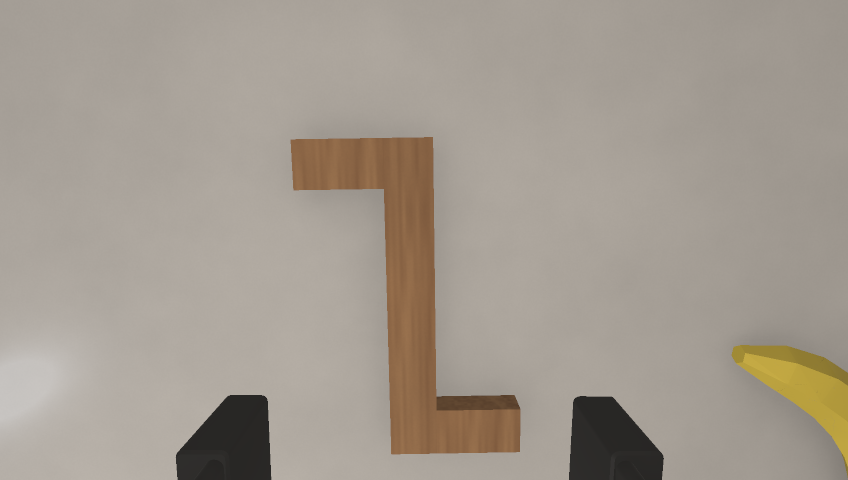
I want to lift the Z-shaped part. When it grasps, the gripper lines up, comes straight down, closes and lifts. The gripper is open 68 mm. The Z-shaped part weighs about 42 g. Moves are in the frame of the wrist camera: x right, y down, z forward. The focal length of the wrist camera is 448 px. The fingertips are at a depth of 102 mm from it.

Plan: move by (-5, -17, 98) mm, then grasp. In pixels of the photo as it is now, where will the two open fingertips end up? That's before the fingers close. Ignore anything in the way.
(334, 302) and (487, 302)

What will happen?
The fingers miss it, and close on air.
